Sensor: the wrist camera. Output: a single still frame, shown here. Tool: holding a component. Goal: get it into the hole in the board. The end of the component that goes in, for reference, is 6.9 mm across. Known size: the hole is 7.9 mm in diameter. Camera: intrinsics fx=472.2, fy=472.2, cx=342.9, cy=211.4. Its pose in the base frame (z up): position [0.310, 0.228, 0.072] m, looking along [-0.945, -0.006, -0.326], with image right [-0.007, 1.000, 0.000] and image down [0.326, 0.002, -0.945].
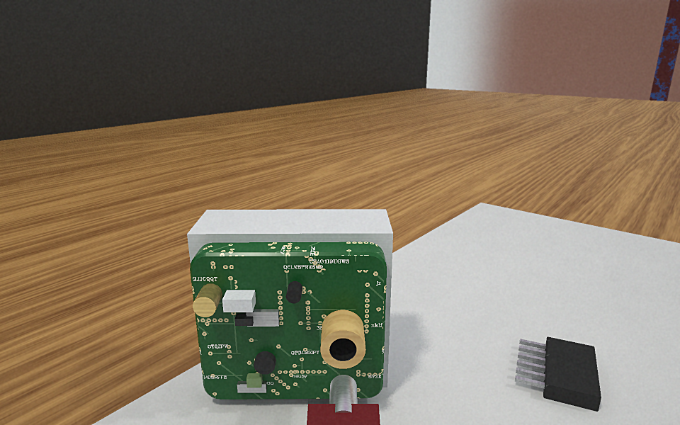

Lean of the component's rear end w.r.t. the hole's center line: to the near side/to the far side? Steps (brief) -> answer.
Tip at (343, 385)
10 mm back along its center line: (343, 412)
If it were straight, that would be at (343, 413)
The difference has a component of 1.3 px to the near side
At about 3.35 px/mm, that's 1.3 / 3.35 = 0.4 mm
Its rear end leans asin(0.4 / 10) = 2° that way, so its tip points to the far side
Final answer: Near side
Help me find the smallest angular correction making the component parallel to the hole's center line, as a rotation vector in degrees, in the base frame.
[0, 2, 1]
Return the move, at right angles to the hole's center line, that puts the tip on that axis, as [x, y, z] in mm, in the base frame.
[0.0, 0.1, -2.9]
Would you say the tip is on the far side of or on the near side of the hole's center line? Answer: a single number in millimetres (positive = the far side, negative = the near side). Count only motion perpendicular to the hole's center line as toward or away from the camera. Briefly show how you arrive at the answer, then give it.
Tip at (343, 385), hole at (343, 349)
Gap along the axis ≈ 19.5 mm
Pushed straight in, it lands at (342, 341)
Its miss has a component of 8.2 px to the near side
Scale that way ≈ 2.83 px/mm
Offset = 8.2 / 2.83 = 2.9 mm
Final answer: -2.9
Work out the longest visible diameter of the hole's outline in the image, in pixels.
26
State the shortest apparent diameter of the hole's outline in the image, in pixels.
22
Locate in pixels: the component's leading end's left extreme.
(330, 385)
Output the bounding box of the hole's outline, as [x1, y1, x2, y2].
[330, 338, 356, 360]
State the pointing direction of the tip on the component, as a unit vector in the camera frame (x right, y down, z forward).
[0.00, -0.29, 0.96]
